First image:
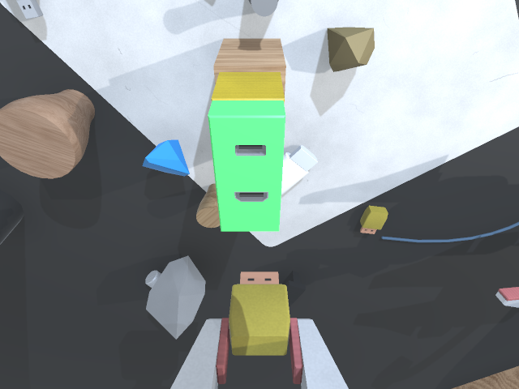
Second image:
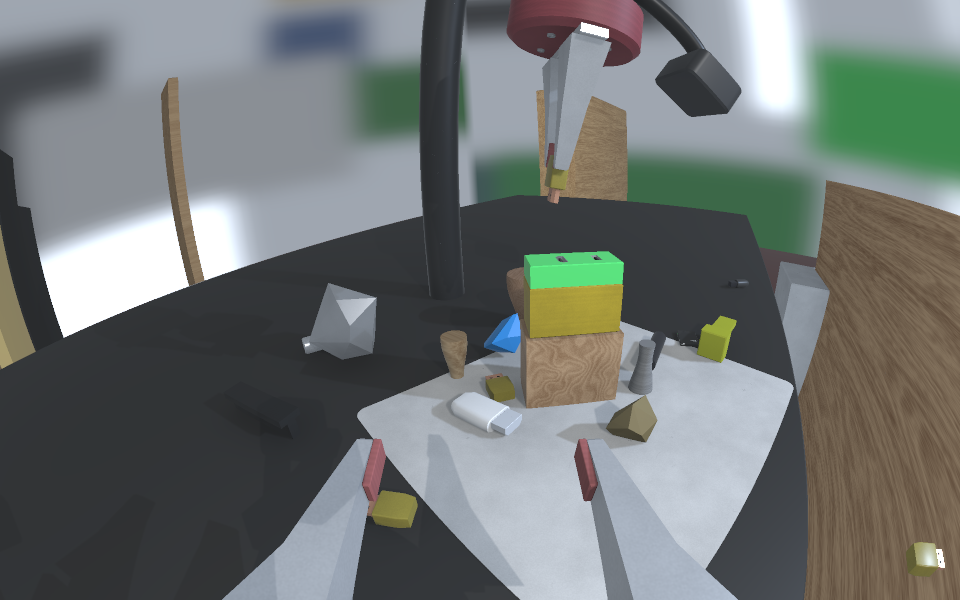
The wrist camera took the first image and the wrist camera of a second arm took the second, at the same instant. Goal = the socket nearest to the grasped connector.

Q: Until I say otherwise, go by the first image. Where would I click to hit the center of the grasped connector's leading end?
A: [259, 276]
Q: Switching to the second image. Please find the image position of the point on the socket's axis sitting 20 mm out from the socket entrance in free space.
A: [561, 229]
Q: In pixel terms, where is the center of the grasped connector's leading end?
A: [552, 201]
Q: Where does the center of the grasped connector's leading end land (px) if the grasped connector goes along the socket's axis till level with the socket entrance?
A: [552, 261]
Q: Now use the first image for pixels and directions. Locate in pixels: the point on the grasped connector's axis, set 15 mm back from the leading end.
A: [259, 307]
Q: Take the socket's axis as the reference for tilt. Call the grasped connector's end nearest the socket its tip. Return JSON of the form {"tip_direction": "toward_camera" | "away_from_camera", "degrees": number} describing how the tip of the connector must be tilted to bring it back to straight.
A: {"tip_direction": "toward_camera", "degrees": 11}
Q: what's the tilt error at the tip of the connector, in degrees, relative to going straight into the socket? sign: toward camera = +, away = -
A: -11°
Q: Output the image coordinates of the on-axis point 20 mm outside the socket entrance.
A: [250, 227]
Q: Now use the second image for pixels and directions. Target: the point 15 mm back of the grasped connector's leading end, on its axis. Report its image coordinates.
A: [555, 178]
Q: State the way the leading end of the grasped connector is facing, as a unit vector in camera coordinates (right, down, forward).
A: [-0.13, 0.92, 0.36]
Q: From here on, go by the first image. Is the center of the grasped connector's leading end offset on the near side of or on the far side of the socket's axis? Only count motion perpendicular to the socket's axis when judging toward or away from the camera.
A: Far side
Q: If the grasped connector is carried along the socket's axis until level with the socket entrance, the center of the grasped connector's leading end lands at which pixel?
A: [259, 207]
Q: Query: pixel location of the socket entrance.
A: [251, 196]
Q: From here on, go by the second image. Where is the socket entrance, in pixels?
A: [561, 259]
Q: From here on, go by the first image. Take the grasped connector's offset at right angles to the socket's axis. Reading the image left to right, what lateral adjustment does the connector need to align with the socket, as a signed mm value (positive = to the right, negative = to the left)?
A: -3.8 mm
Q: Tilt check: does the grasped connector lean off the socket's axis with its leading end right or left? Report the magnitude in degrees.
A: 0°
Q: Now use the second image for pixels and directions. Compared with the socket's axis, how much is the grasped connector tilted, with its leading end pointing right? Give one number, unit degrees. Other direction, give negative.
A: -10
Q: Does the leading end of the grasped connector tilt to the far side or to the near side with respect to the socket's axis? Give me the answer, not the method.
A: Near side
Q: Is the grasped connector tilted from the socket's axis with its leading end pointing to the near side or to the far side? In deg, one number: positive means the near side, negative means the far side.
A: 2
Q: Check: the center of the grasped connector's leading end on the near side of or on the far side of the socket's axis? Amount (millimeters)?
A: 5.1 mm to the near side
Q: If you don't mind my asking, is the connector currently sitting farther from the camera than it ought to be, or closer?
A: closer
